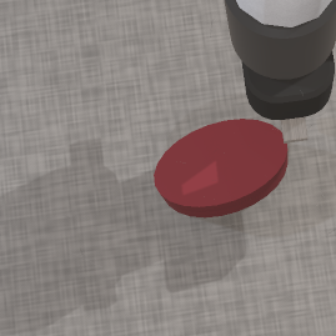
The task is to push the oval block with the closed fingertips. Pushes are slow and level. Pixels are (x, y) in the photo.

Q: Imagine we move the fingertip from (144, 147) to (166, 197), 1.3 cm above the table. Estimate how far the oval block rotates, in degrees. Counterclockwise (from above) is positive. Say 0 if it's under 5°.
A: 19
